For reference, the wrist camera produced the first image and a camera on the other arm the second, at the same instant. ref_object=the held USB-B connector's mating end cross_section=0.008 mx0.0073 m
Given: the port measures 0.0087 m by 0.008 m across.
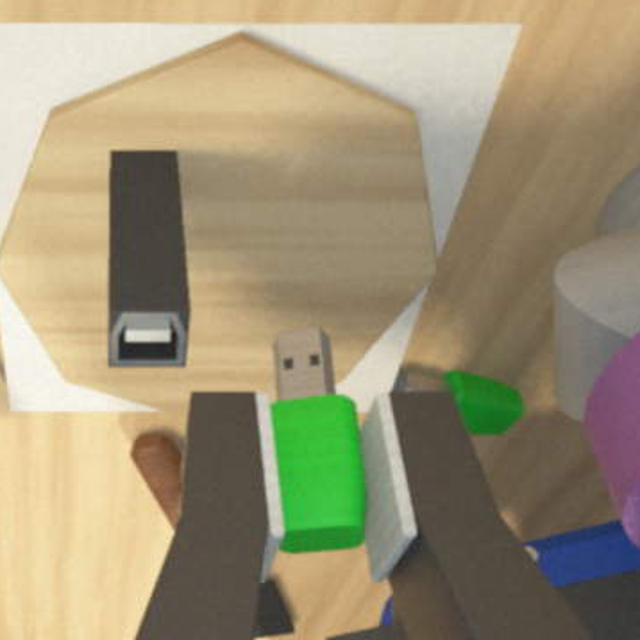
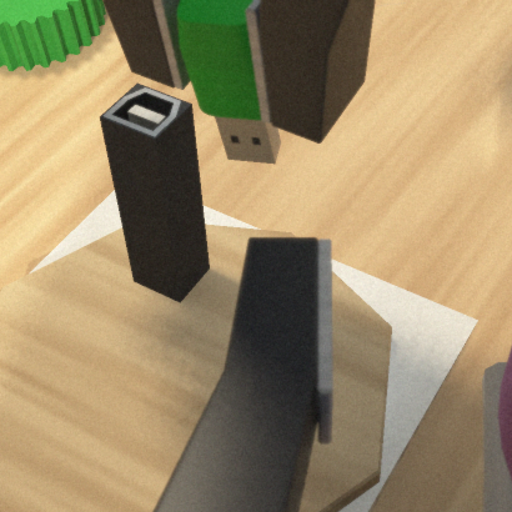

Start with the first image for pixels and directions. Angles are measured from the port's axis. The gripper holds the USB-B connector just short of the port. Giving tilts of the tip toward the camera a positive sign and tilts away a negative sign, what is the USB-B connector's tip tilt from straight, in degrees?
+13°
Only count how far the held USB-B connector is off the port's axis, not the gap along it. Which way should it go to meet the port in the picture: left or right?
Left
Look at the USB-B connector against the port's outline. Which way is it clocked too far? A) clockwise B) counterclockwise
B
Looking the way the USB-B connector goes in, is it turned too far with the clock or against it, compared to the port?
Against it
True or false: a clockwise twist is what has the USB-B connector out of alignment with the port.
False
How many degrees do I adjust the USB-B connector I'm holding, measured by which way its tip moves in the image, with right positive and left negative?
-4°
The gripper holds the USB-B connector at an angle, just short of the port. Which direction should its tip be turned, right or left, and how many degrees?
Left, 4 degrees
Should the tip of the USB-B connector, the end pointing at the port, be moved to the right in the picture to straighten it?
No
